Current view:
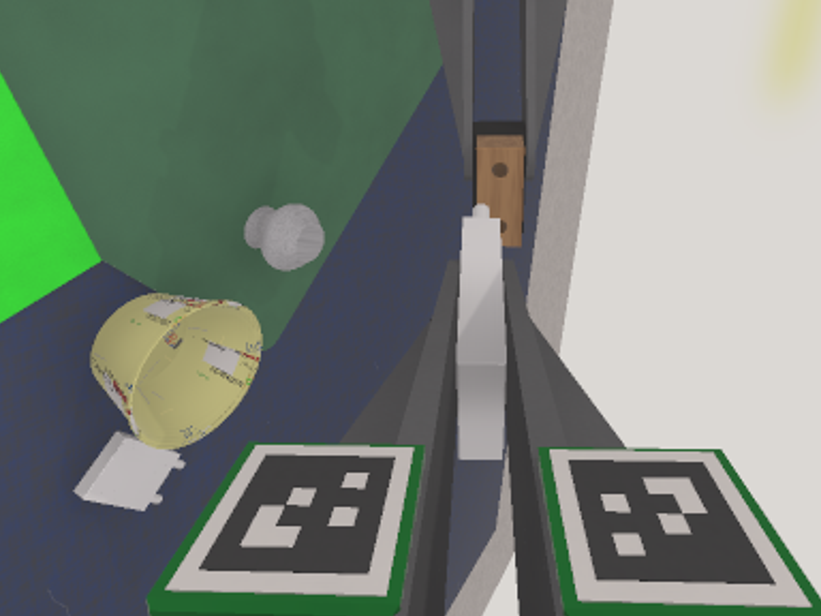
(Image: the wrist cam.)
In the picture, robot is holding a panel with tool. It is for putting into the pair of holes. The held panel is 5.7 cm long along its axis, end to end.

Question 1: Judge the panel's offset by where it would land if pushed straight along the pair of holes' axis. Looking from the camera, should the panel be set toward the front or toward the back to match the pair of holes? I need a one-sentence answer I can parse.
It should be set toward the front.
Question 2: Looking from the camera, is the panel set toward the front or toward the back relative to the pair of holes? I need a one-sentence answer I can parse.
It is set toward the back.
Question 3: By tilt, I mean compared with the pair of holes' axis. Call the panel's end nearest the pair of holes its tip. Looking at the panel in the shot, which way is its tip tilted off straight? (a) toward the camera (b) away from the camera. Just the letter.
a
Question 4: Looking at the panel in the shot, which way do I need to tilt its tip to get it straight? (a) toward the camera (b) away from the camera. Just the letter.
b
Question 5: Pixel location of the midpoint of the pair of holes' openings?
[499, 199]
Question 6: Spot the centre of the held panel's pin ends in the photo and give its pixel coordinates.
[480, 238]
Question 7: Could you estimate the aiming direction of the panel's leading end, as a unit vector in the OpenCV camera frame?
[0.03, -0.54, 0.84]
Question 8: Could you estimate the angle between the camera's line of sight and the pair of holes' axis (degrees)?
25 degrees
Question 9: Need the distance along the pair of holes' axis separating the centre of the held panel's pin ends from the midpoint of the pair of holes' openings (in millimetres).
21.6 mm
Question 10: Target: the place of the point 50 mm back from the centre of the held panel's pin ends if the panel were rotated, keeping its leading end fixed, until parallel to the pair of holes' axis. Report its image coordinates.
[479, 356]
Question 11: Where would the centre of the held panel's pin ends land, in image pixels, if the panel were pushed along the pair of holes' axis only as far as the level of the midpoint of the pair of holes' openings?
[481, 205]
